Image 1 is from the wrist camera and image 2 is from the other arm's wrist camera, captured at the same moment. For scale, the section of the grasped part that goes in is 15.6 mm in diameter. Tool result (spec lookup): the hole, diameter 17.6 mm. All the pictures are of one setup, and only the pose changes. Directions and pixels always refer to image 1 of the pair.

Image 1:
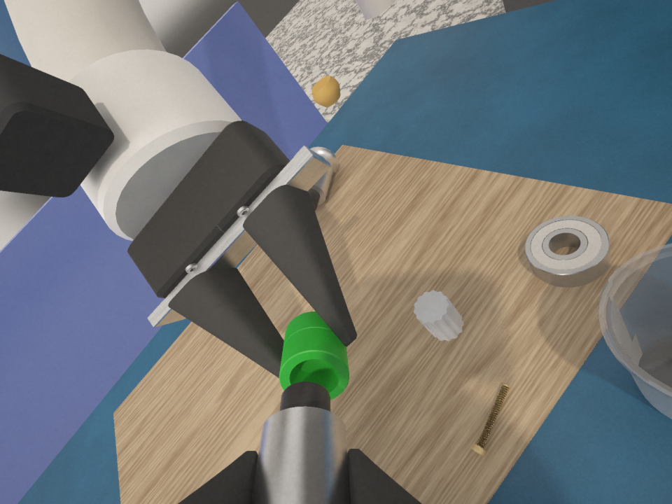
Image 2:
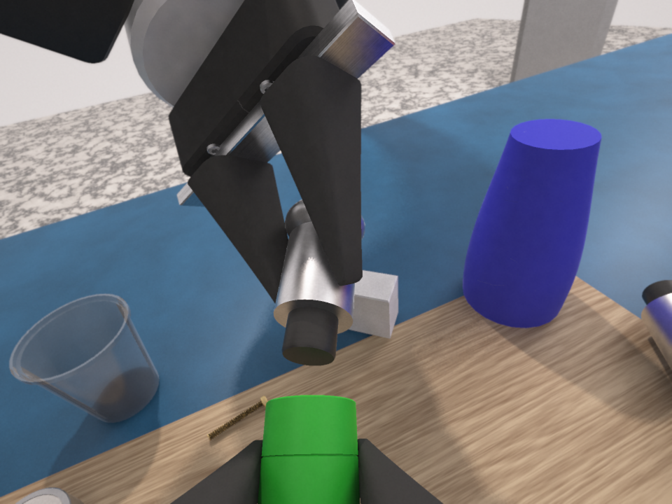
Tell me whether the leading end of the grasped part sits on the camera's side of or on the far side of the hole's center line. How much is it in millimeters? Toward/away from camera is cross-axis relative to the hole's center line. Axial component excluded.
Camera's side, 3.7 mm
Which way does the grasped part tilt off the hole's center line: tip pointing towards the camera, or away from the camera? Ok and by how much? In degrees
Towards, 7 degrees
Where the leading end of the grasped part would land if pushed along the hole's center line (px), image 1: (307, 370)
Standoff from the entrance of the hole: 11.6 mm

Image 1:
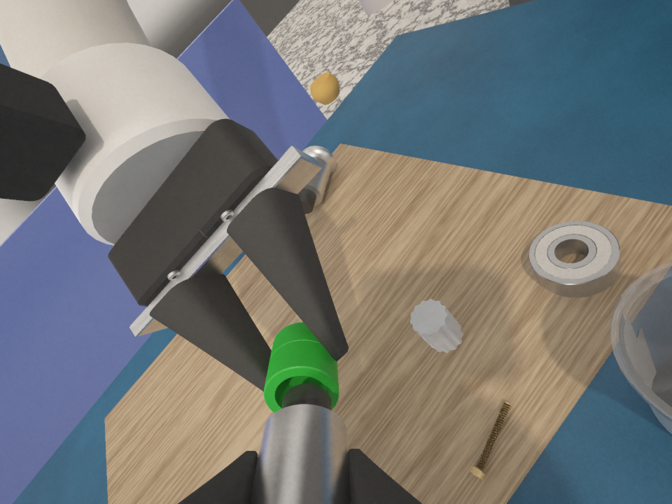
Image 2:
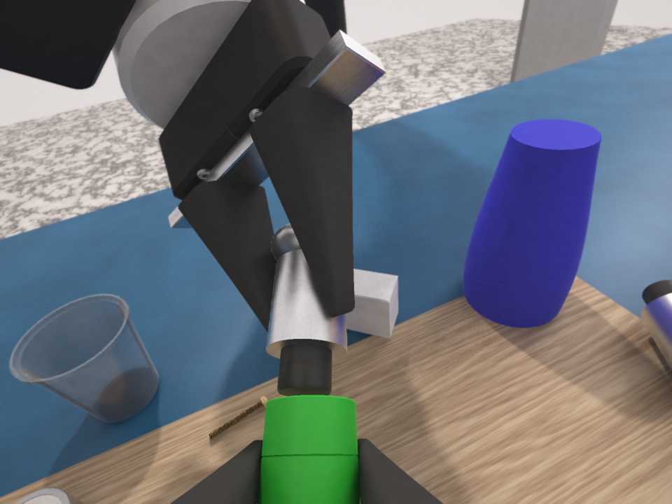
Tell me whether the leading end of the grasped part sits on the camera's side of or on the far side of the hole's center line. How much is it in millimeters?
Camera's side, 1.1 mm
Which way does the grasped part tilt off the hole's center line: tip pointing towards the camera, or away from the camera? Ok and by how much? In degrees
Towards, 1 degree
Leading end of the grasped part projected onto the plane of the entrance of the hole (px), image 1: (307, 393)
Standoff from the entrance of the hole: 2.7 mm

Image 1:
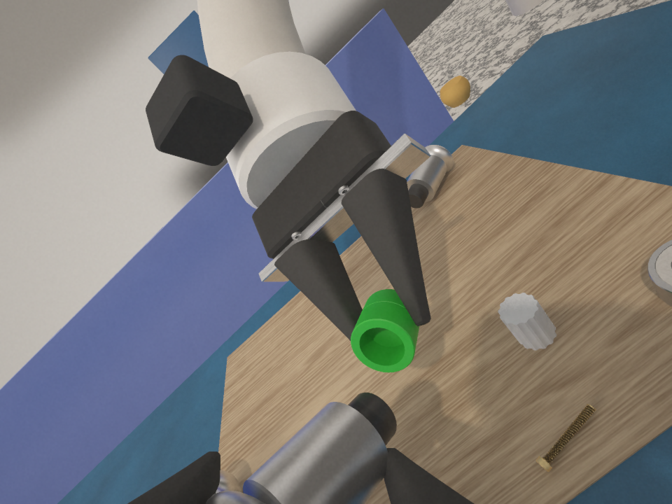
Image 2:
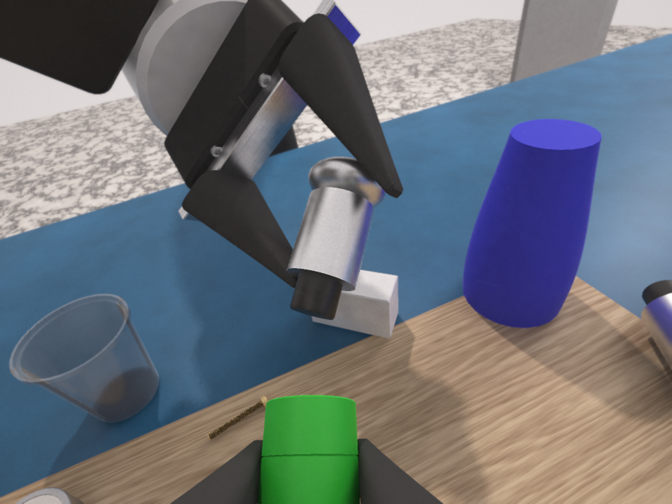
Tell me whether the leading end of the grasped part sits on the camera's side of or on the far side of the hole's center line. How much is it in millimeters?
Far side, 2.3 mm
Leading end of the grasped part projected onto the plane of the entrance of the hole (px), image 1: (391, 355)
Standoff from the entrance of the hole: 28.4 mm

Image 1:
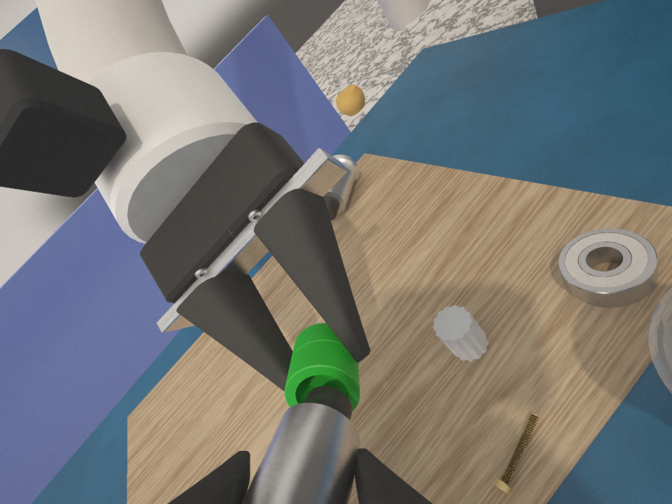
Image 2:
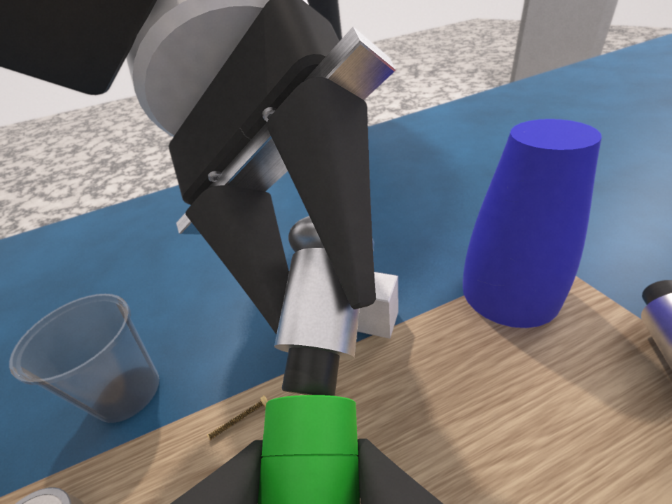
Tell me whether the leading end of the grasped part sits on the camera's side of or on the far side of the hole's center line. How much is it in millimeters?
Far side, 0.7 mm
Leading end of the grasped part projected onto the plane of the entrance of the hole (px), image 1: (329, 397)
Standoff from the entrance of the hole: 2.6 mm
